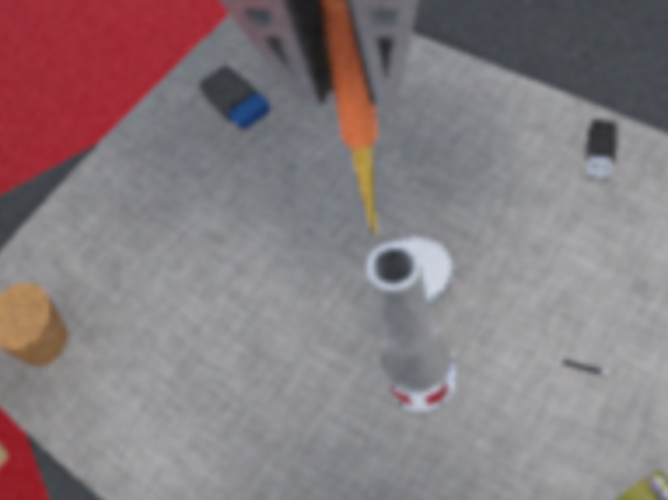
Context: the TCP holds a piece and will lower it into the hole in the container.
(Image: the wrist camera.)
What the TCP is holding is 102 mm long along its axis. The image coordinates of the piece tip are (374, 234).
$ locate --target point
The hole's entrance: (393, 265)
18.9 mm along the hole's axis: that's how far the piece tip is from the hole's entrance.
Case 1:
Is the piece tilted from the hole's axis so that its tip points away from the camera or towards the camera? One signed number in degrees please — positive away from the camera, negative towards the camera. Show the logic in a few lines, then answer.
If it were straight, the piece would be seen about 33° from end-on
It's seen about 30° from end-on
Its top leans 33 - 30 = 3° towards the camera, so its tip points away from the camera
Final answer: 3
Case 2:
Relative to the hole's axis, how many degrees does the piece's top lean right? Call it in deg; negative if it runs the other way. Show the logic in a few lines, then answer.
Tip at (374, 234)
50 mm back along its center line: (360, 138)
If it were straight, that would be at (349, 131)
The difference has a component of 9.1 px right
At about 3.83 px/mm, that's 9.1 / 3.83 = 2.4 mm
Its top leans asin(2.4 / 50) = 3° that way, so its tip points left
Final answer: 3
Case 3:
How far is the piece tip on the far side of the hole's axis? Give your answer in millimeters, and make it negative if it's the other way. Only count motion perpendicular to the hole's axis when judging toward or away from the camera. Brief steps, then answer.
Tip at (374, 234), hole at (393, 265)
Gap along the axis ≈ 18.9 mm
Pushed straight in, it lands at (381, 265)
Its miss has a component of 3.4 px away from the camera
Scale that way ≈ 2.61 px/mm
Offset = 3.4 / 2.61 = 1.3 mm
Final answer: 1.3
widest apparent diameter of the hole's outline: 43 px
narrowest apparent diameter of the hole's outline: 36 px
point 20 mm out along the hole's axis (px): (386, 233)
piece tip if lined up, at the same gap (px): (386, 234)
